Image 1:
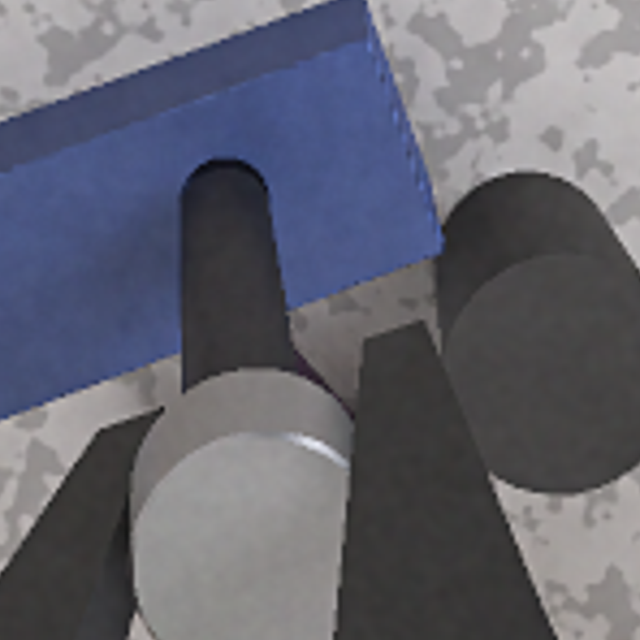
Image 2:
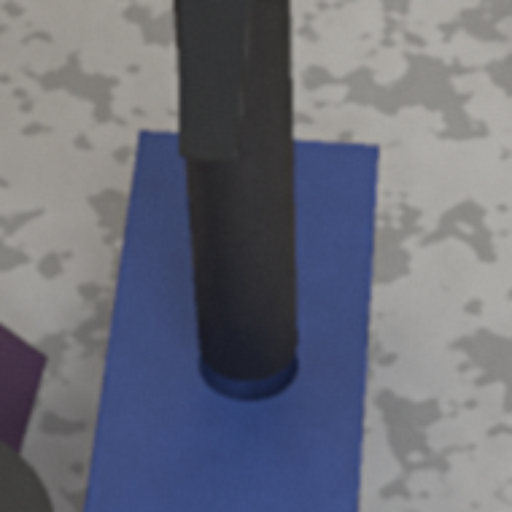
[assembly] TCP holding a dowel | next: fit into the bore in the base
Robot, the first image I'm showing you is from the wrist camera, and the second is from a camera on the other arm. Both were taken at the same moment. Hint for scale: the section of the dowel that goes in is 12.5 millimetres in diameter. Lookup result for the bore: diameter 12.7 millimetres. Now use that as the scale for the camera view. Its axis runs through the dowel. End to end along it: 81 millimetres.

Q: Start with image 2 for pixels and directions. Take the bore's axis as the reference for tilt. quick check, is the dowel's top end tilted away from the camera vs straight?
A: no

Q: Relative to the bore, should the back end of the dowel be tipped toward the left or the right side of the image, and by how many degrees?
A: Toward the right side, 2.8 degrees

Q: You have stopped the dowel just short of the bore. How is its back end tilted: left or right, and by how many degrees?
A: Left, 2.8°

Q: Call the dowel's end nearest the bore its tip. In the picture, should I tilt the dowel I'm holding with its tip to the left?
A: Yes
